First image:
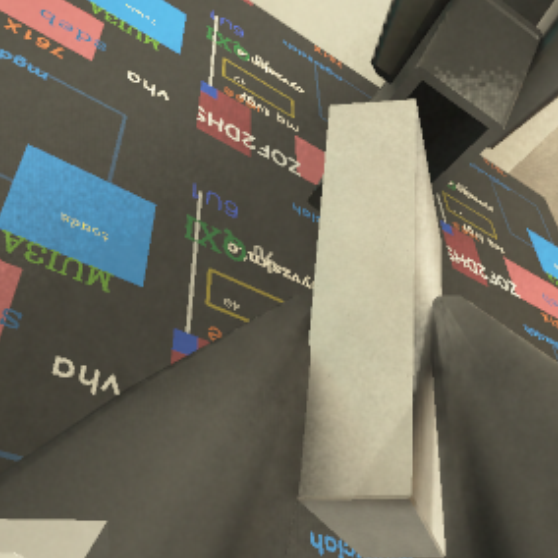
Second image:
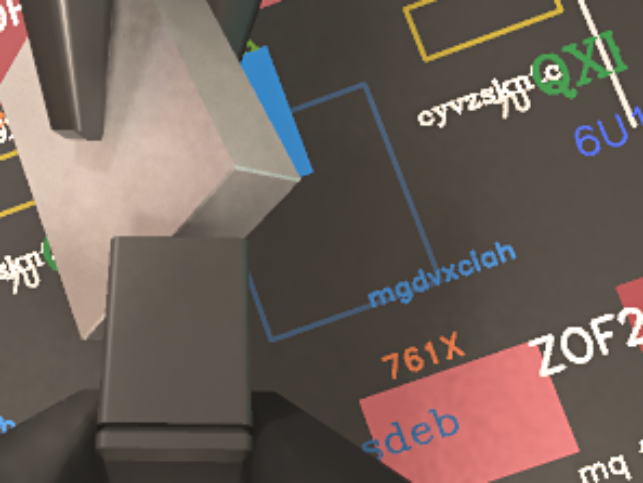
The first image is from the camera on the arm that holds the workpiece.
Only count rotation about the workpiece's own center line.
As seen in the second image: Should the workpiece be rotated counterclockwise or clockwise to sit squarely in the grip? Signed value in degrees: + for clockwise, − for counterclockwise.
-8
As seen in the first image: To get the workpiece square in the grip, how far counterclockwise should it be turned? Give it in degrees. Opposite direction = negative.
-8
